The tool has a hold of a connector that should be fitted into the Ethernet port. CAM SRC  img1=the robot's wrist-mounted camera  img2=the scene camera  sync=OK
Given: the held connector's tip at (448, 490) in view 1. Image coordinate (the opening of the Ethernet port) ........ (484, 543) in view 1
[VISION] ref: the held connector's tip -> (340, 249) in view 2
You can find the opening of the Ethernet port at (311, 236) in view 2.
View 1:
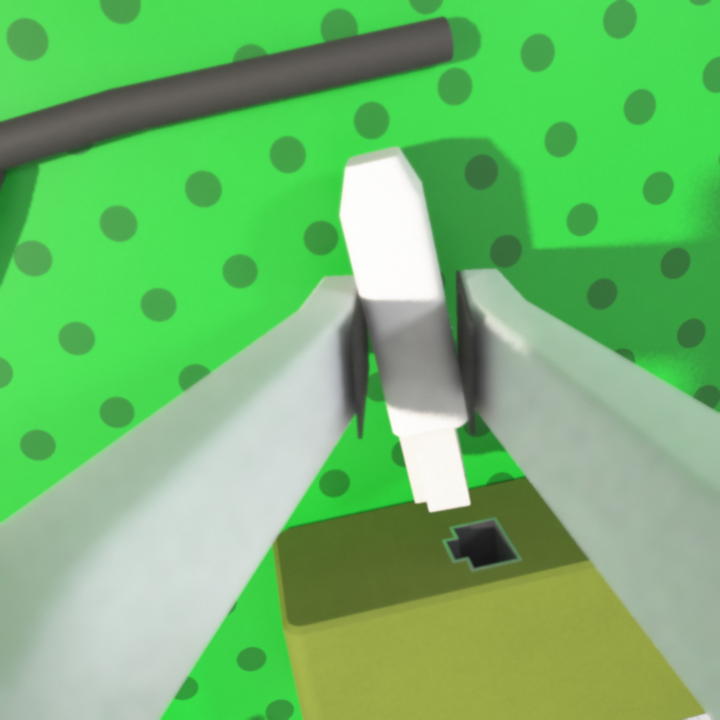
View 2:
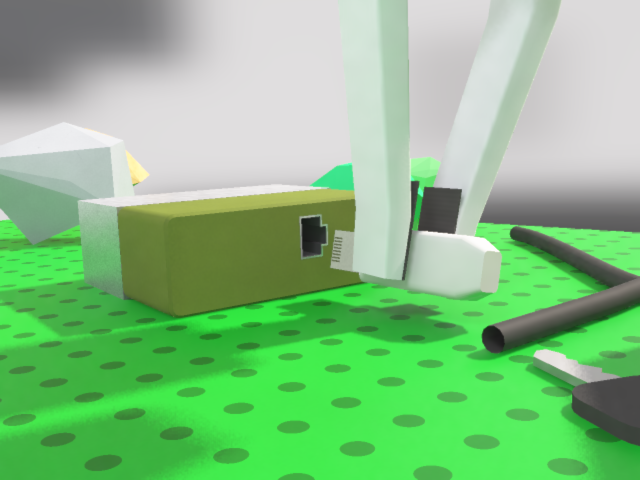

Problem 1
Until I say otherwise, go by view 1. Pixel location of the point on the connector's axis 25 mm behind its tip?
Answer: (417, 354)
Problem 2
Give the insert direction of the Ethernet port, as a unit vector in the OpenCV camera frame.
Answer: [0.14, 0.92, 0.35]
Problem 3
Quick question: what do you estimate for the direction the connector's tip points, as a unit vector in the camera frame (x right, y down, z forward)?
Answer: [0.23, 0.90, 0.36]
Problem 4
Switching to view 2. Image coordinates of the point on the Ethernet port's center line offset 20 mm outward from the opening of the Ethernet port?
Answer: (350, 243)
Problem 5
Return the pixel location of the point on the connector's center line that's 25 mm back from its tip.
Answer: (400, 258)
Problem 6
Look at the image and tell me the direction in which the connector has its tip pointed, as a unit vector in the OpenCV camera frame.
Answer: [-0.65, -0.09, 0.75]
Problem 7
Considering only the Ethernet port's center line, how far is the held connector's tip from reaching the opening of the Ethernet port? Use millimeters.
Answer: 9 mm
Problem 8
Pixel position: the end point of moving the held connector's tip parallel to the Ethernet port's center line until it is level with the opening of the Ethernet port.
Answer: (322, 246)
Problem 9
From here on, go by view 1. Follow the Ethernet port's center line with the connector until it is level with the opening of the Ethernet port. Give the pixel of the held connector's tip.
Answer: (453, 536)
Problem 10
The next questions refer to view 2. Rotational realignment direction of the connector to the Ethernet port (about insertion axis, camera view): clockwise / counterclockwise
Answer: counterclockwise
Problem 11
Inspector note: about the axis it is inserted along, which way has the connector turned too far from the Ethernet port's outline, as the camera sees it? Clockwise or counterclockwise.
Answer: clockwise
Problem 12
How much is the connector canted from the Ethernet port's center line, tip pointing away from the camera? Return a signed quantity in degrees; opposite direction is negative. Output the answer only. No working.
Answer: -5
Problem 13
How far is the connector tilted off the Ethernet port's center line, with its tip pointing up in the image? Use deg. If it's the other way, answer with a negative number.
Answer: -1
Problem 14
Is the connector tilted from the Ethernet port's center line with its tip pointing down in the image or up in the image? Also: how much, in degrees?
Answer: 1° down
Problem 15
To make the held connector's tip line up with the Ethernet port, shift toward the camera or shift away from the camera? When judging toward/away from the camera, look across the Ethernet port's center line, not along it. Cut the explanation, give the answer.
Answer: Toward
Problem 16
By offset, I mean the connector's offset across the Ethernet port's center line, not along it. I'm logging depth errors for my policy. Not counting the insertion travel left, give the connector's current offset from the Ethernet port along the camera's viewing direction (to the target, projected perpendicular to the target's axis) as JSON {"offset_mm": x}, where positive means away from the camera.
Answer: {"offset_mm": 5}
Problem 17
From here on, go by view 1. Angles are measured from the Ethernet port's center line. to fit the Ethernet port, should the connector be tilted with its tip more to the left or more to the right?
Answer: left
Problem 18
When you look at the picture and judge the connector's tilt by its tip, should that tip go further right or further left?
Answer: The tip should go further left.
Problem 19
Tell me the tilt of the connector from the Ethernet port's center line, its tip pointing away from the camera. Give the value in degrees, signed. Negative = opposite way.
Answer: +1
